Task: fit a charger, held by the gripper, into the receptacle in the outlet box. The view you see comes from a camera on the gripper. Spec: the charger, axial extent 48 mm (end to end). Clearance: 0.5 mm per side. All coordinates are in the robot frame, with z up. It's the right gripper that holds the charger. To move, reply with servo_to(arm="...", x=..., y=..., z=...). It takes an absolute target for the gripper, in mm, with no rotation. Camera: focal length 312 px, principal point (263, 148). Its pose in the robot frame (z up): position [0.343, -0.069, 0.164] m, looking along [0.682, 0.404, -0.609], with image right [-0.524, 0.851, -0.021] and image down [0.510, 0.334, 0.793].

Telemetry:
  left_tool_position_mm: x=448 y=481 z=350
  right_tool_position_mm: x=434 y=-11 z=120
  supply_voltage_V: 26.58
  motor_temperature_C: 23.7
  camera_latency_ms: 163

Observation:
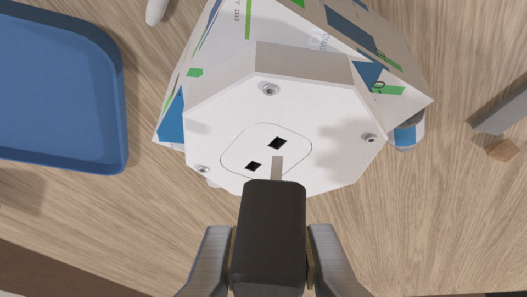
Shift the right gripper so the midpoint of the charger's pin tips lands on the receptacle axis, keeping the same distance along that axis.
servo_to(arm="right", x=448, y=-9, z=120)

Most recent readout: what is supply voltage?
26.58 V
